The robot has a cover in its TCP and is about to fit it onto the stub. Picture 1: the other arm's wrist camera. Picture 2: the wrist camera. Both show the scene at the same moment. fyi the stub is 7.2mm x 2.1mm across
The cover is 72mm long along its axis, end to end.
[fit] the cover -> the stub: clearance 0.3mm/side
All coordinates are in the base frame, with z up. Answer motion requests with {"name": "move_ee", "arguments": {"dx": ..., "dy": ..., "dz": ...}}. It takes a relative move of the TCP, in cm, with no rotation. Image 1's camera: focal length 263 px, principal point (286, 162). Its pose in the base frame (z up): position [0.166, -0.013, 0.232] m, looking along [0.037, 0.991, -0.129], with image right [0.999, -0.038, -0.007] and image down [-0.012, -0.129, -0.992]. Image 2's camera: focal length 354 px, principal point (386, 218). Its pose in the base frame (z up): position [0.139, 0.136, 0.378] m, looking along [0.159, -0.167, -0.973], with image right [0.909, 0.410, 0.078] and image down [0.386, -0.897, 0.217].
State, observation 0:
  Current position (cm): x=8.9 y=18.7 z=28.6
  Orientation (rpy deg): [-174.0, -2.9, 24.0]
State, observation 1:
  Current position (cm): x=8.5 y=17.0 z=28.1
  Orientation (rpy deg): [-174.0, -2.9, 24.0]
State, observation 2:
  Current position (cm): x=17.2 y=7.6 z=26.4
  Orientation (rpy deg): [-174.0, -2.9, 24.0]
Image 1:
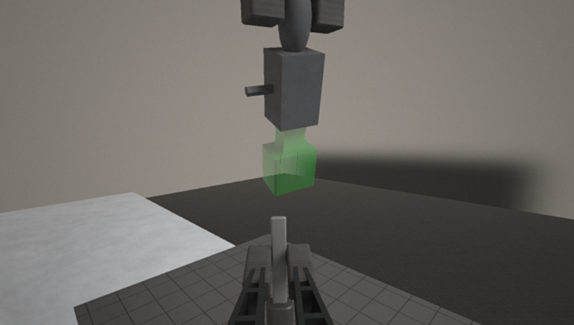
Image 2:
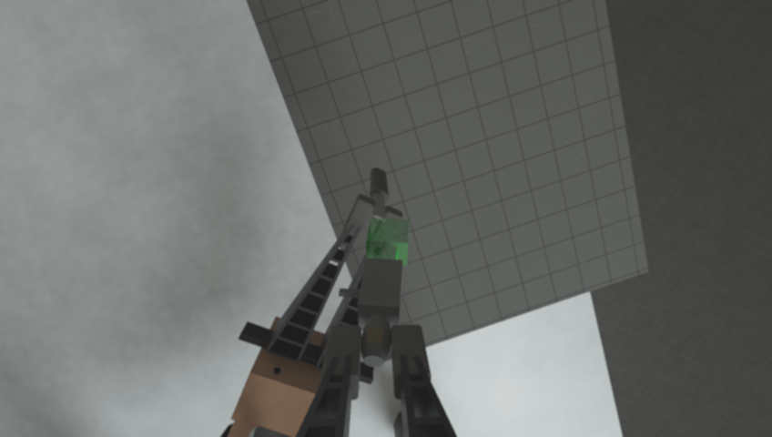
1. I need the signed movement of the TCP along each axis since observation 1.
x=8.7 y=-9.4 z=-1.7

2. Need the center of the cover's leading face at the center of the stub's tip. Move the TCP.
{"name": "move_ee", "arguments": {"dx": -0.4, "dy": 0.1, "dz": -1.6}}

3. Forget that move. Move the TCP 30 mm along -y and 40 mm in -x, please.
{"name": "move_ee", "arguments": {"dx": -4.0, "dy": -3.0, "dz": 0.0}}
